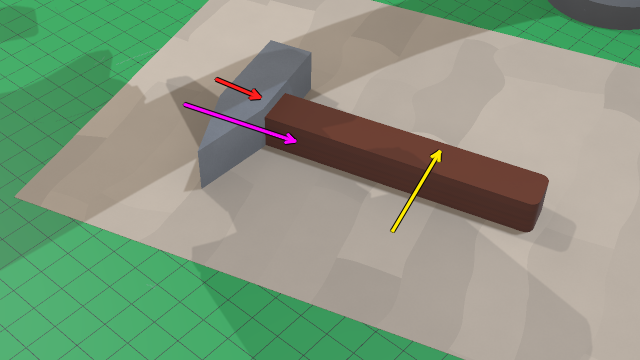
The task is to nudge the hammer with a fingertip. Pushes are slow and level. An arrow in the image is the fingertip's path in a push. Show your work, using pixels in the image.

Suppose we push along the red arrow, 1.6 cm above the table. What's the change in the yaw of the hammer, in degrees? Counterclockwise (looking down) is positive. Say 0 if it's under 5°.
Center of mass: (269, 108)
Path: (216, 79) to (259, 97)
Looking along the push, its line passes 0.2 cm left of the center of mass.
That leaves almost no lever to turn it.
Answer: 0
